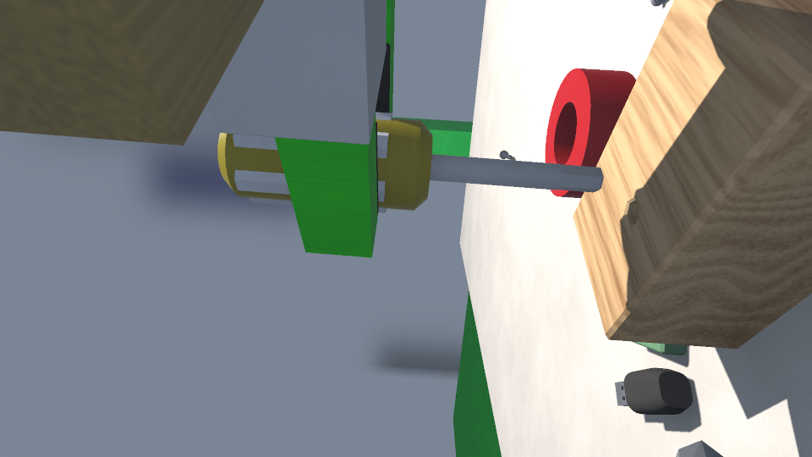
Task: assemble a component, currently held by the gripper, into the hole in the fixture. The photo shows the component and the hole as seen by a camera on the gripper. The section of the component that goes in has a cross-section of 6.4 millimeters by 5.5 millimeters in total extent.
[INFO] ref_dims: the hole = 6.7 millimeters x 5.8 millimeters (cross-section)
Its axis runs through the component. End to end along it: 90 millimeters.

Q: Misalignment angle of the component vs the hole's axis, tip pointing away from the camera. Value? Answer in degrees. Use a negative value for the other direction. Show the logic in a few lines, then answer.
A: If it were straight, the component would be seen about 67° from end-on
It's seen about 67° from end-on
Its tail end leans 67 - 67 = 0°
Final answer: 0

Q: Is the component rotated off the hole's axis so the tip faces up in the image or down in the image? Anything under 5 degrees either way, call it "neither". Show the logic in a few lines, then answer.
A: Tip at (598, 180)
50 mm back along its center line: (394, 164)
If it were straight, that would be at (394, 167)
The difference has a component of 2.6 px up in the image
At about 4.12 px/mm, that's 2.6 / 4.12 = 0.6 mm
Its tail end leans asin(0.6 / 50) = 1° that way, so its tip points down in the image
Final answer: neither

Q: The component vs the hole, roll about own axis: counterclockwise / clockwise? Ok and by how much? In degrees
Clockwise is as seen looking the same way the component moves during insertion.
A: 5 degrees clockwise
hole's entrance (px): (631, 212)
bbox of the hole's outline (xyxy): [624, 200, 638, 225]
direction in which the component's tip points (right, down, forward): [1.00, 0.08, 0.00]
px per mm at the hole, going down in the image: 4.0
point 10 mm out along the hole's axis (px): (590, 209)

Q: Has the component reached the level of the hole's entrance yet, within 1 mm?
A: no
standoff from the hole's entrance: 9.3 mm
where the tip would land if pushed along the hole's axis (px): (637, 182)
